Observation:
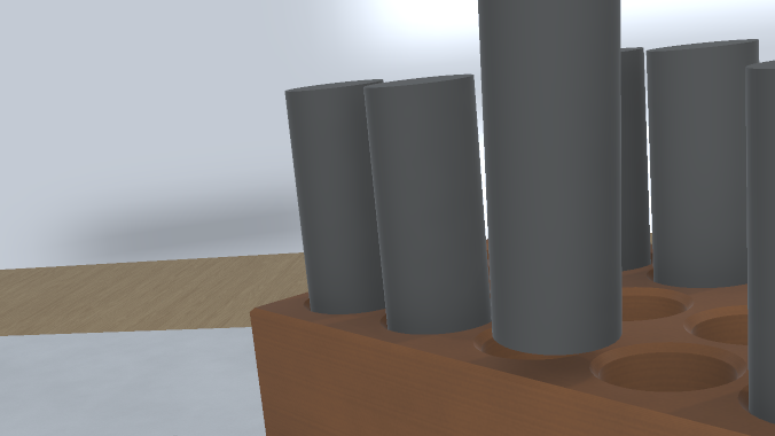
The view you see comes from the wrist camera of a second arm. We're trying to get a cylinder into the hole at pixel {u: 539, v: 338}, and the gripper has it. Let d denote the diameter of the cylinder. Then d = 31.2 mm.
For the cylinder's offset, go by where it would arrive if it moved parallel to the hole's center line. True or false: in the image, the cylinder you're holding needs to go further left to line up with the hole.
True
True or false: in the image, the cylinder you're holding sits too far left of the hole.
False
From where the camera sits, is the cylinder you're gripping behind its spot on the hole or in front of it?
In front
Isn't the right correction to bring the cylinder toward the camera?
No
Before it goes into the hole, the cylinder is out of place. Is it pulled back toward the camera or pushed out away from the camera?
Pulled back
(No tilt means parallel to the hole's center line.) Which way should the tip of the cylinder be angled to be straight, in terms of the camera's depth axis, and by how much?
Toward the camera, 3°
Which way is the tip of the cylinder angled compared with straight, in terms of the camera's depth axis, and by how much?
Away from the camera, 3°
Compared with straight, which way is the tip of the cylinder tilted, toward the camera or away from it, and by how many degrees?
Away from the camera, 3°
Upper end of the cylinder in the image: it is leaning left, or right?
right
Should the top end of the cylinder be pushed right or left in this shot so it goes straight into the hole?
Left.
